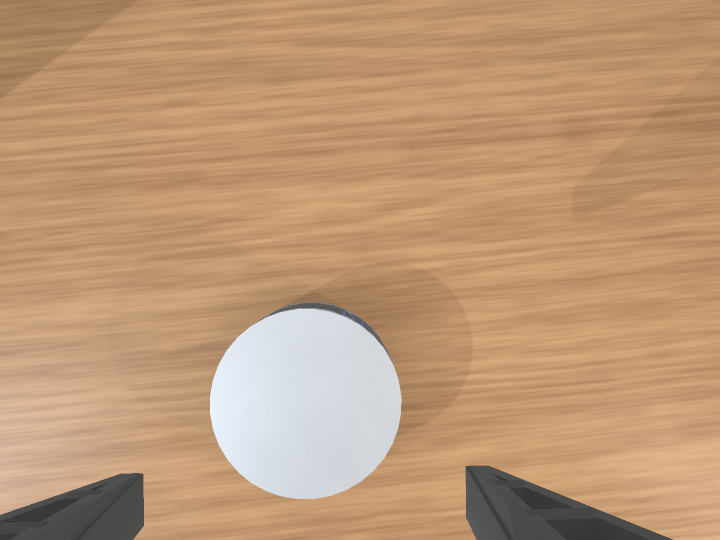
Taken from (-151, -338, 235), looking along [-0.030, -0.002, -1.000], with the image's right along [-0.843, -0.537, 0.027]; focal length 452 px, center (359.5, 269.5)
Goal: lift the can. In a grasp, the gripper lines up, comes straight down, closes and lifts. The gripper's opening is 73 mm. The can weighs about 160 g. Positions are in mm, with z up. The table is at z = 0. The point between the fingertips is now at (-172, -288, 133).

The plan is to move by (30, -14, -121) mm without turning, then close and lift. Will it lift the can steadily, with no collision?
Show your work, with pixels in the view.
Open fingertips: (217, 314) and (365, 312)
Their height above the table: 12 mm
Way in: a finger hits the can at (368, 332).
Answer: No

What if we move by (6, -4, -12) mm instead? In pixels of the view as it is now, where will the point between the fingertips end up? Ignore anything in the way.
(297, 444)

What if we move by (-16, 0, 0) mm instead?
(365, 530)

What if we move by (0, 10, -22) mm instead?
(294, 484)
